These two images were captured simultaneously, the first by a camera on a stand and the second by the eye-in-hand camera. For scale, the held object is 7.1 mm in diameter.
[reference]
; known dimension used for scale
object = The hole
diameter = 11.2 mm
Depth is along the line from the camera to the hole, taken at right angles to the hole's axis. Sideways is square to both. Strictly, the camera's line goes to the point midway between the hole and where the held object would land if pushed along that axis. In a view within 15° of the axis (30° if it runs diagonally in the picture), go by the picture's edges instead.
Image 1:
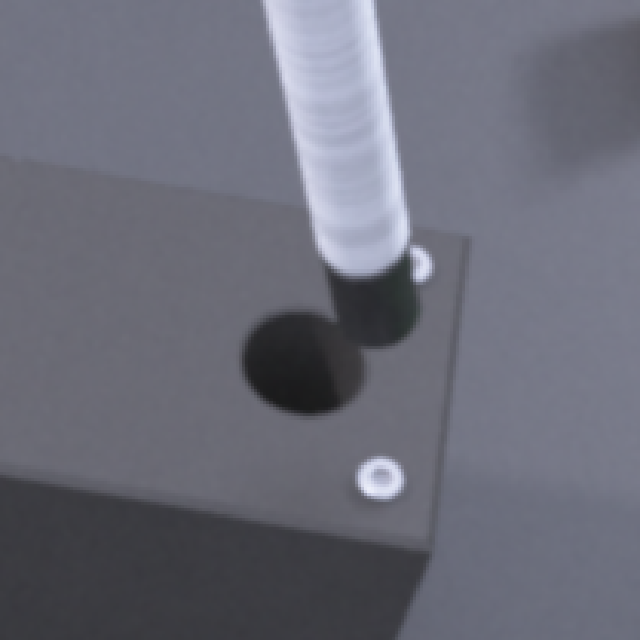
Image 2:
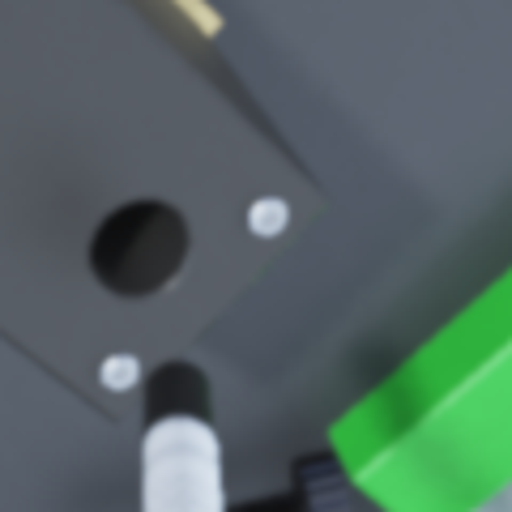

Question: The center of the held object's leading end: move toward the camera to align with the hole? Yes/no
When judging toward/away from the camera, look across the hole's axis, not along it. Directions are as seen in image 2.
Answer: Yes
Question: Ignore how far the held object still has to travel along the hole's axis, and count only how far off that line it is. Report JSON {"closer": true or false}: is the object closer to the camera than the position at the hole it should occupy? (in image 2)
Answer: {"closer": false}
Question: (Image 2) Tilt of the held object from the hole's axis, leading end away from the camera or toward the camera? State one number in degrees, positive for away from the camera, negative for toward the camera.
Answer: 12
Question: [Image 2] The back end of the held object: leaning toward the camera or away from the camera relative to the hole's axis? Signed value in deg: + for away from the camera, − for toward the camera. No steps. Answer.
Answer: -12
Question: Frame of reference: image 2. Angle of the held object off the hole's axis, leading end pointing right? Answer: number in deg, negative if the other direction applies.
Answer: 11
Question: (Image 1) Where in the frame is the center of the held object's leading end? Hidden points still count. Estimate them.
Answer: [378, 317]
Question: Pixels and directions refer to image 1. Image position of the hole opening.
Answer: [304, 360]
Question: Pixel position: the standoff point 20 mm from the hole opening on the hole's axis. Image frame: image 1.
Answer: [341, 233]
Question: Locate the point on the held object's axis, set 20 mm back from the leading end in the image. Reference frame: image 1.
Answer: [355, 197]
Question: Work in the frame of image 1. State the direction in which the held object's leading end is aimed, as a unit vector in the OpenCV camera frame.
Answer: [0.26, 0.37, 0.89]
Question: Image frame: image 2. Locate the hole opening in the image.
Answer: [140, 251]
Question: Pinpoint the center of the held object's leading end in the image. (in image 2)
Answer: [176, 387]
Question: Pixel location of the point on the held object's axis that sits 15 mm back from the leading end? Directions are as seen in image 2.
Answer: [179, 456]
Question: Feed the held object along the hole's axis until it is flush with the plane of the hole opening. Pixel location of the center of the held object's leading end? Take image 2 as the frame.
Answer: [133, 309]
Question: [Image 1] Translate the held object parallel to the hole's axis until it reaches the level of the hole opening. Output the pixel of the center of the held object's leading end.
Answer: [345, 418]
